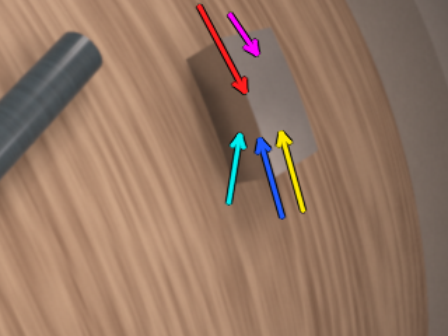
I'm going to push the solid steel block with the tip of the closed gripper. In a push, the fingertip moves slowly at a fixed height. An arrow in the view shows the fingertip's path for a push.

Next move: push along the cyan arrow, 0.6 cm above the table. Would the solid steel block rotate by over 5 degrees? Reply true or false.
true
